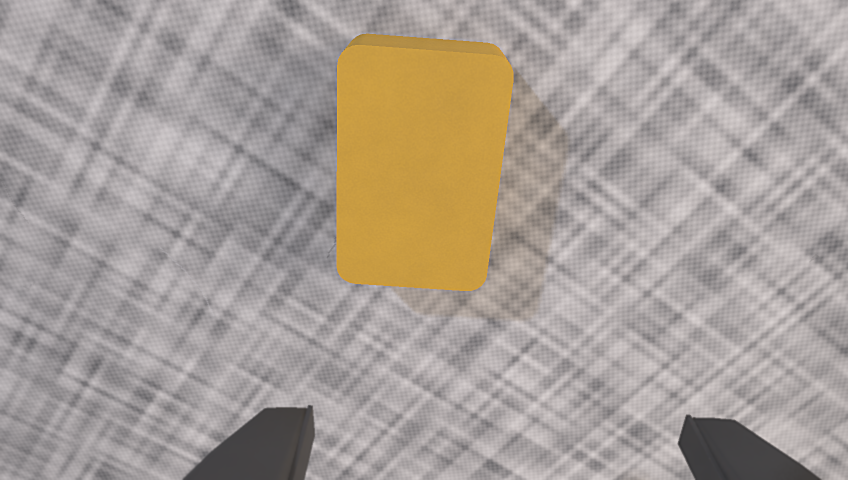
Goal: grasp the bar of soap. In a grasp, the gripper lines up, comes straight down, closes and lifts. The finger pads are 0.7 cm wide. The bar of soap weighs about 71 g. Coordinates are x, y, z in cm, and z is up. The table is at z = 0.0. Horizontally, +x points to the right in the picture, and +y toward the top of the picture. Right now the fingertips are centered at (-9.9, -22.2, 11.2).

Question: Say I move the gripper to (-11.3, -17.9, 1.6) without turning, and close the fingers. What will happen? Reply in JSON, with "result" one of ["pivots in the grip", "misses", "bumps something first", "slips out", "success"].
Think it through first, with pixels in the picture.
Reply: Open fingertips: (310, 72) and (537, 77)
Their height above the table: 1.6 cm
Way in: clear.
The fingers overlap it by 0.7 cm from their tips.
Width at the pads: 4.9 cm
Once gripped, the pads press on it head-on.
Weight: about 71 g
Center of mass: (418, 167), 3.1 cm horizontally from the middle of where it's gripped
The pads can hold that.
Answer: {"result": "success"}

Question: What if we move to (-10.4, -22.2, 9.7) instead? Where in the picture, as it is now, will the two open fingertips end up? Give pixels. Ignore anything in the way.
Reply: (302, 364) and (626, 372)
